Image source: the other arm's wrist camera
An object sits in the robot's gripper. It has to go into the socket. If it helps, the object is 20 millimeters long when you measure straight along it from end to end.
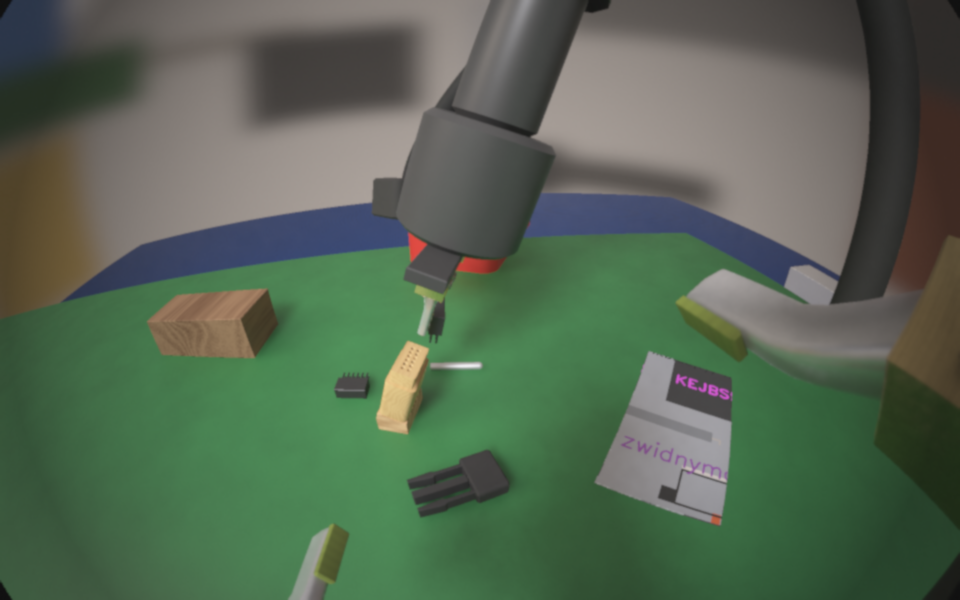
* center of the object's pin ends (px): (433, 333)
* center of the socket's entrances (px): (411, 359)
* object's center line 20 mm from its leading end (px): (438, 306)
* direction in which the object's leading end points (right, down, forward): [-0.22, 0.82, 0.53]
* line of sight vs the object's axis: 51 deg
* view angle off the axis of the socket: 48 deg
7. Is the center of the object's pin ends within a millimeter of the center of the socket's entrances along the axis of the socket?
yes
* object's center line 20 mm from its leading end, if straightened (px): (441, 306)
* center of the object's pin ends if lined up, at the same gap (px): (411, 358)
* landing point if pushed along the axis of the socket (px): (432, 333)
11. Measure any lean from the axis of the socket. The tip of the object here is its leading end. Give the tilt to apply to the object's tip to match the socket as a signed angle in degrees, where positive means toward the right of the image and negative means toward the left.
-5°
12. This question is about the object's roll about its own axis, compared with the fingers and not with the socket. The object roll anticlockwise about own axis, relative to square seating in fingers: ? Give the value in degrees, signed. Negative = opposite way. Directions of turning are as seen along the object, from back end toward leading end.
15
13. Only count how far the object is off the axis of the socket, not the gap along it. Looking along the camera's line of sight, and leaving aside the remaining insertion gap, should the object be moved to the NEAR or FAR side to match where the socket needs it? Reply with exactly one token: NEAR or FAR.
NEAR
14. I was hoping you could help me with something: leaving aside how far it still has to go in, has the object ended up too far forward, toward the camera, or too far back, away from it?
back
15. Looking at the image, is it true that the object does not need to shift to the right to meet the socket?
Yes
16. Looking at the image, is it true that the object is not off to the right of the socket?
No
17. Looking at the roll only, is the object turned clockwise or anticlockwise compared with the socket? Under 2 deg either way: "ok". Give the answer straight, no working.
anticlockwise
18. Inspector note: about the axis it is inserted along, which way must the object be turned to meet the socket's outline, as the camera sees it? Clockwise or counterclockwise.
clockwise
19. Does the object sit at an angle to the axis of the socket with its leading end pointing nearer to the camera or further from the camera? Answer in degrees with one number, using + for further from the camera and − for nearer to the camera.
2
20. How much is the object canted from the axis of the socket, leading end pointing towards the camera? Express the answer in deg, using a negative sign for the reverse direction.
-2
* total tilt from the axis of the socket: 6 deg
